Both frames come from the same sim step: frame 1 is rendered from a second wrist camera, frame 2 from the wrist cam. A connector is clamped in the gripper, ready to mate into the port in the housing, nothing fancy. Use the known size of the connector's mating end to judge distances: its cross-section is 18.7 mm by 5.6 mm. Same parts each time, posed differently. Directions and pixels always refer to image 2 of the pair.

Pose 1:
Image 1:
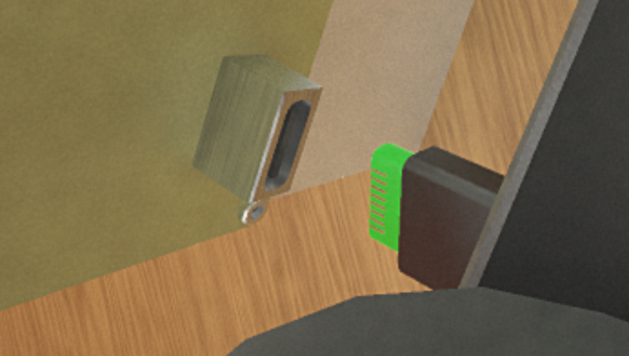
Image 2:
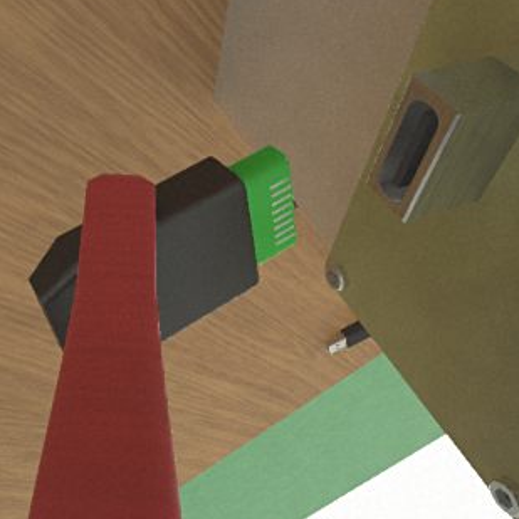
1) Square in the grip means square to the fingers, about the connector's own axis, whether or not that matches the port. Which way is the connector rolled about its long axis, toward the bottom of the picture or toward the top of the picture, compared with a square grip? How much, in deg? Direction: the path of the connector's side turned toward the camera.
14° up

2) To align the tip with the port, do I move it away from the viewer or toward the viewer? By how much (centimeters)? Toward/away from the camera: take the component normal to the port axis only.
0.2 cm toward

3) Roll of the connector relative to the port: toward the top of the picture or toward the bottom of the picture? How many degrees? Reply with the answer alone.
12° up
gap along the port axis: 2.2 cm

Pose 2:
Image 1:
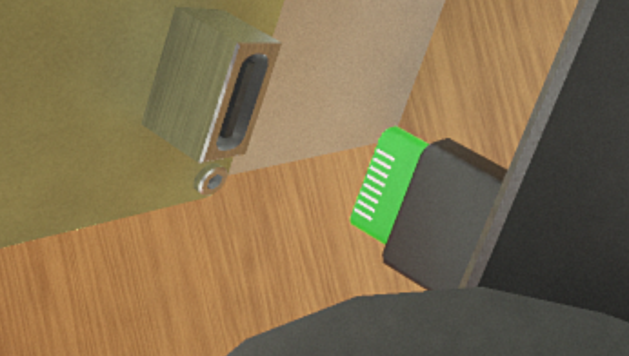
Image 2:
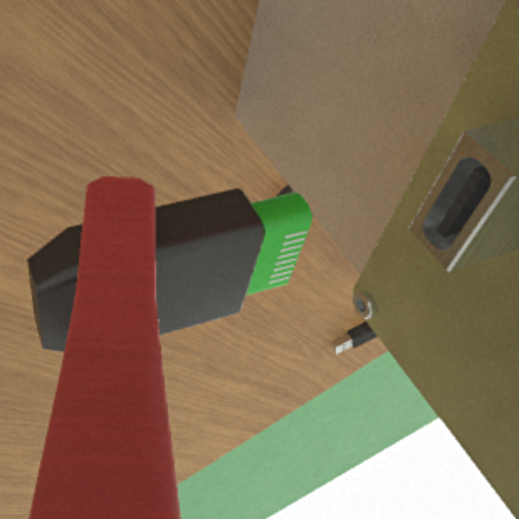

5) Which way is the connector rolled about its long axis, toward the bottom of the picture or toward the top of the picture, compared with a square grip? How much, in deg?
0°

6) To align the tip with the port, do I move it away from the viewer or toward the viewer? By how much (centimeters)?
0.1 cm toward

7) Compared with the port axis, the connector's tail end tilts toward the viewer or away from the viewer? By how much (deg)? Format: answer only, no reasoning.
1° away

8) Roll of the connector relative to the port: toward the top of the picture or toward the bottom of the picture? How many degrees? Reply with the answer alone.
0°
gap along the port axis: 2.9 cm

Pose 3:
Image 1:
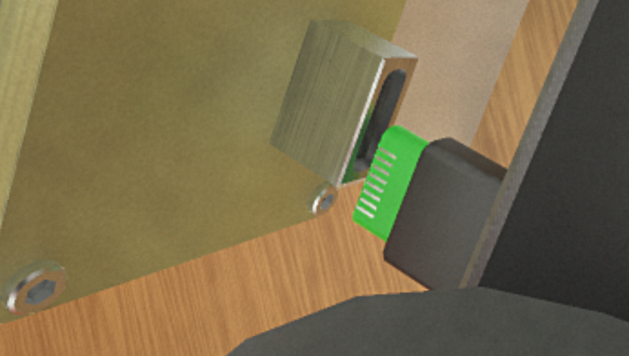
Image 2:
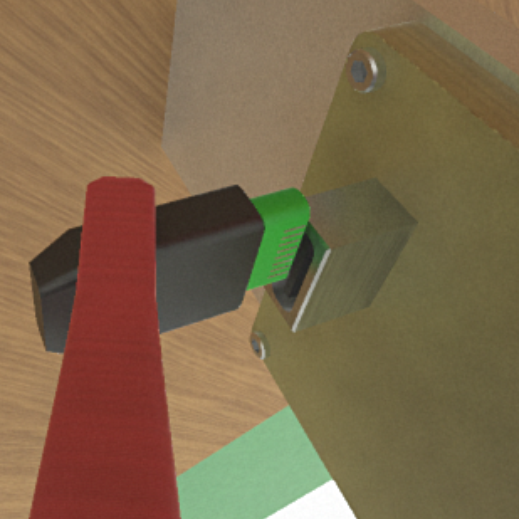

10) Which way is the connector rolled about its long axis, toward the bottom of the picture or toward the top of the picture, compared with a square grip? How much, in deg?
0°

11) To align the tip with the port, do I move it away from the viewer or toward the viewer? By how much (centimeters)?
0.7 cm away

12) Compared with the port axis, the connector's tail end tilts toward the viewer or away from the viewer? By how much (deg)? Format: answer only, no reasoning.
0°

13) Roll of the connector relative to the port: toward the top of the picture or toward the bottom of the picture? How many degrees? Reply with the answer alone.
0°
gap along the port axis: 0.2 cm
